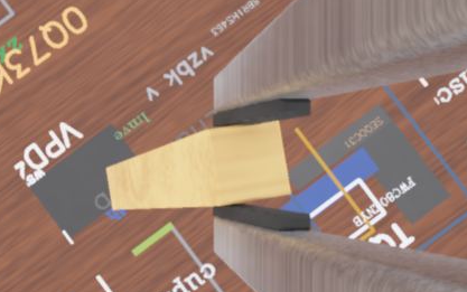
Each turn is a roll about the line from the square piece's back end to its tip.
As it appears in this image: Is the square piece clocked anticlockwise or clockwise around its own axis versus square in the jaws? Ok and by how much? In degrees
8.5° anticlockwise
